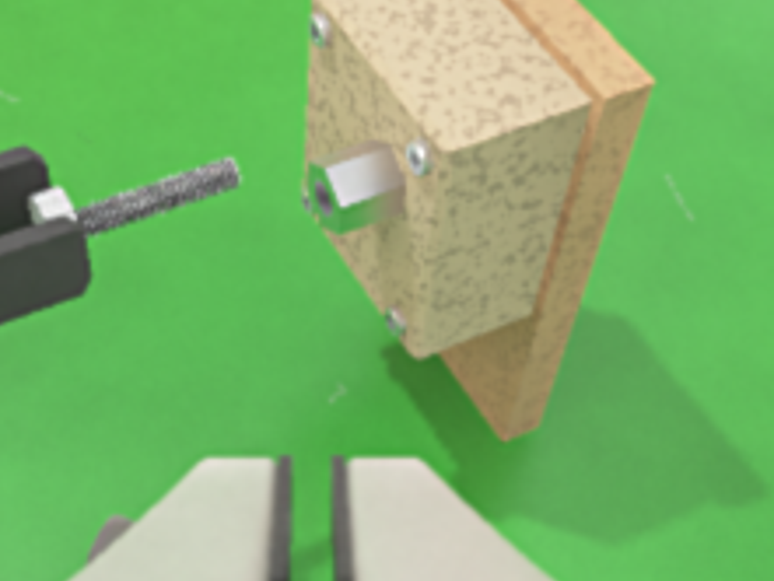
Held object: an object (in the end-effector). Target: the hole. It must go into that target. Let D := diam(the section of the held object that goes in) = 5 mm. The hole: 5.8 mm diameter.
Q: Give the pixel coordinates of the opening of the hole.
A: [323, 198]
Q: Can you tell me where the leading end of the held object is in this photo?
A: [234, 172]
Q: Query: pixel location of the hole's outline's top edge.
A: [317, 180]
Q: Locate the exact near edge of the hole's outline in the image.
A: [329, 196]
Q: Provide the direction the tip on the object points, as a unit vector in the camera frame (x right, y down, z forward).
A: [0.88, -0.37, 0.28]
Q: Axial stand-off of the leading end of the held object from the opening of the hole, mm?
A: 13.0 mm
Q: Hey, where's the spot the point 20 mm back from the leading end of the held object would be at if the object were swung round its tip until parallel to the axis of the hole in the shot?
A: [110, 214]
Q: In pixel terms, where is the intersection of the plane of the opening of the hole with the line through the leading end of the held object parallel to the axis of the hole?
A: [310, 146]
